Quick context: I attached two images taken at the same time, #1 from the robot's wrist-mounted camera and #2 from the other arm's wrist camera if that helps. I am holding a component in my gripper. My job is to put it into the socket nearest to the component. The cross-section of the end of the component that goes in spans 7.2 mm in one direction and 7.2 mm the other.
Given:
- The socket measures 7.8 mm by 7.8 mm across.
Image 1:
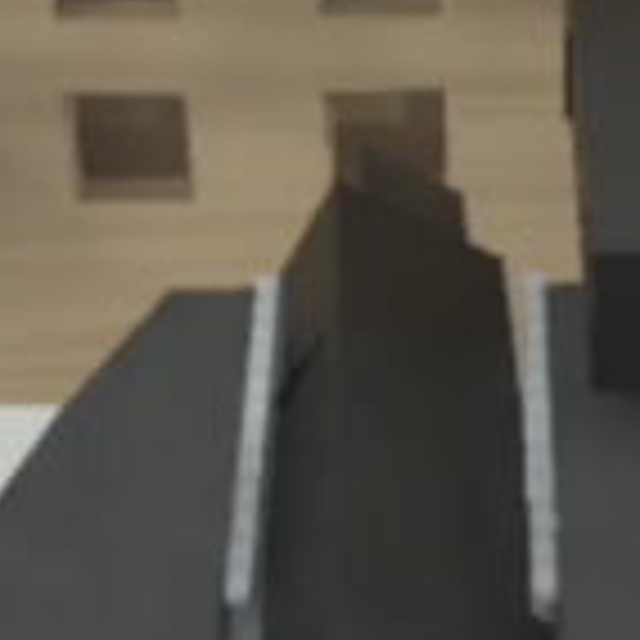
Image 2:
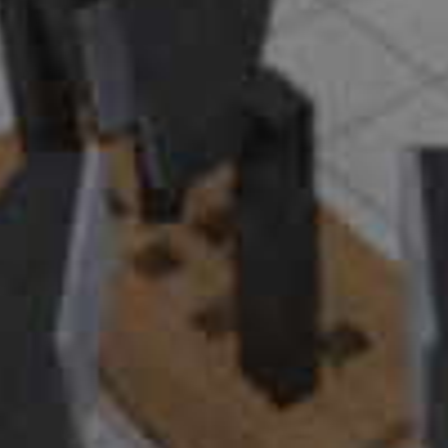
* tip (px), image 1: (384, 211)
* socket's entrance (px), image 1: (388, 145)
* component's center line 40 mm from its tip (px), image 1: (404, 590)
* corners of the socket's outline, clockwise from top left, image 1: (326, 92), (446, 90), (448, 196), (331, 198)
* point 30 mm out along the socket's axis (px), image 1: (375, 400)
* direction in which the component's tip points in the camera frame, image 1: [-0.05, -0.54, 0.84]
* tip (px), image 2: (160, 210)
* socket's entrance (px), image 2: (157, 261)
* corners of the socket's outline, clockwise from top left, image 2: (126, 258), (162, 238), (188, 263), (152, 284)
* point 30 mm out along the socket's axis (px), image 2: (143, 133)
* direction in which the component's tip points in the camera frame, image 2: [-0.05, 0.67, 0.74]
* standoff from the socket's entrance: 11.6 mm
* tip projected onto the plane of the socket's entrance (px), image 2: (165, 257)
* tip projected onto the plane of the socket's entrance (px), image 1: (388, 123)

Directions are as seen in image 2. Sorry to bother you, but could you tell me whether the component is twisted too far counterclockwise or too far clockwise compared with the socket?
Clockwise

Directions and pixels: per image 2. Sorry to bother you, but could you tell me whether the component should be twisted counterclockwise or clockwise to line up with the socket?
Counterclockwise

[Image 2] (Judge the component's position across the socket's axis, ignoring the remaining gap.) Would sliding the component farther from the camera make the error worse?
Yes

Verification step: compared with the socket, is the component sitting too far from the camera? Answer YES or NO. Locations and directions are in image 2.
YES

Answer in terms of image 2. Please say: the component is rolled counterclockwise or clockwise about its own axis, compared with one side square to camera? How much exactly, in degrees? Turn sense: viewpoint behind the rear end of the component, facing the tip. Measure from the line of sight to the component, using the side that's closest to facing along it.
Unclear from this view: probably between 18° clockwise and 17° counterclockwise. A closer look or another angle would help.

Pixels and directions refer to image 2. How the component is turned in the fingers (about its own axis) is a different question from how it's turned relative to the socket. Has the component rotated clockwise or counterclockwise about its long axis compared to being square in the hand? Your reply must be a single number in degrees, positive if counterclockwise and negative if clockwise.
-30
